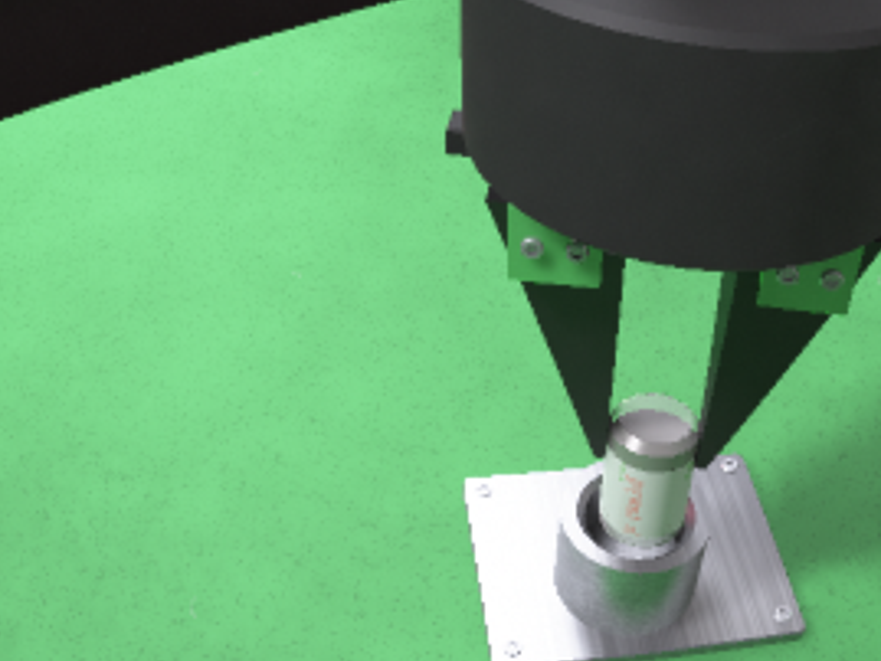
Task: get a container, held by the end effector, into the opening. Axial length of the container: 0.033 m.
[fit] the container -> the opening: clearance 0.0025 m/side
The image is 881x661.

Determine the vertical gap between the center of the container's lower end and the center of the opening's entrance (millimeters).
1.7 mm
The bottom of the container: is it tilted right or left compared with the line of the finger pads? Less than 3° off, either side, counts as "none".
none
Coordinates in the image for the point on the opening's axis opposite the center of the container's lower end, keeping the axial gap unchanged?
(637, 507)
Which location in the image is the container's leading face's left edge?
(606, 515)
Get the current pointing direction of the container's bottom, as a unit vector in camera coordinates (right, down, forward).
[0.05, 0.75, 0.66]
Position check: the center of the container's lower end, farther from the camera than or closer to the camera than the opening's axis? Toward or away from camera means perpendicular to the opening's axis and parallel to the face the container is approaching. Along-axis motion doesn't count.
closer
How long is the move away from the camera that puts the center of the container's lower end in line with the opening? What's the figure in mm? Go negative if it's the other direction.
3.9
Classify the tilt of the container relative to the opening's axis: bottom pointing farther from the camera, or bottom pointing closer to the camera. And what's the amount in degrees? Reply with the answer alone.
closer, 2°
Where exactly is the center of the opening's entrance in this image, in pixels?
(636, 512)
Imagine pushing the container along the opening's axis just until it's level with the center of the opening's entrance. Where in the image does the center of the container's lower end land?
(639, 525)
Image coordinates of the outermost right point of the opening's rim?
(687, 521)
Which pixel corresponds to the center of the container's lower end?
(640, 520)
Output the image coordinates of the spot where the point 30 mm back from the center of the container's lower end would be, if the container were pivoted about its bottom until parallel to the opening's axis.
(656, 433)
